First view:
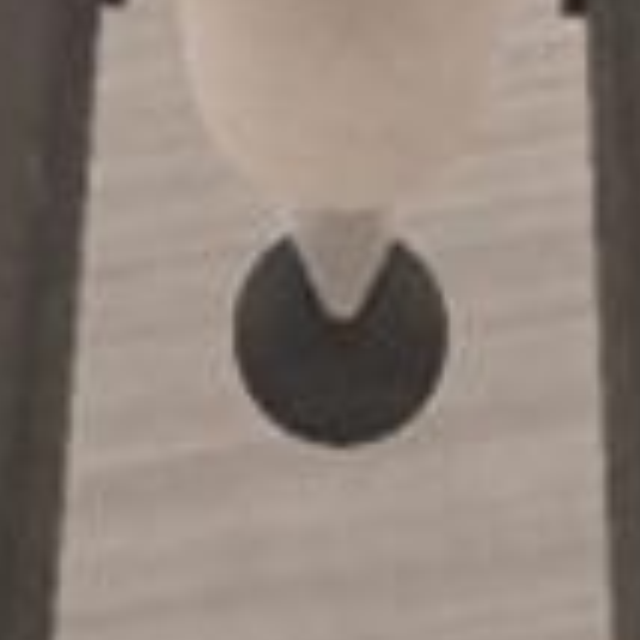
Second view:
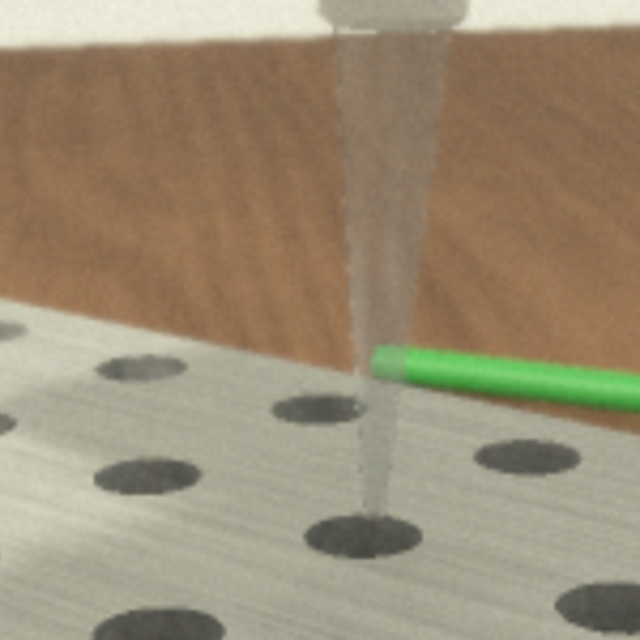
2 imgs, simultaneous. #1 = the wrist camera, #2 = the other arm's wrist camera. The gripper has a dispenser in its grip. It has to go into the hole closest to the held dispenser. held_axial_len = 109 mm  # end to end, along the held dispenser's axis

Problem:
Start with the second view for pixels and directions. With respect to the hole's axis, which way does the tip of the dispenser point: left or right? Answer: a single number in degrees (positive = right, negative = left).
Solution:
-2
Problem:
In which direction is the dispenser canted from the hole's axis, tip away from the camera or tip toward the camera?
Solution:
Toward
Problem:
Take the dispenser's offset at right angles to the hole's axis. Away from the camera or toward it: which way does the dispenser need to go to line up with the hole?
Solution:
toward
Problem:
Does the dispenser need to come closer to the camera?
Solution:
Yes.
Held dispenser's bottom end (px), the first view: (342, 298)
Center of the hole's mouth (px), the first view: (340, 332)
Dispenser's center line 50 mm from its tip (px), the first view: (344, 32)
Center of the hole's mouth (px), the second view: (363, 535)
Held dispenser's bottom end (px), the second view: (374, 518)
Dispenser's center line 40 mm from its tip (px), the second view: (389, 99)
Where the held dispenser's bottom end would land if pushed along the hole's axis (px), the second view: (374, 532)
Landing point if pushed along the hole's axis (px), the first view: (341, 303)
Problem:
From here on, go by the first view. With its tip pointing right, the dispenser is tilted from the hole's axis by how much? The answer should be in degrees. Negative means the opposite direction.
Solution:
0
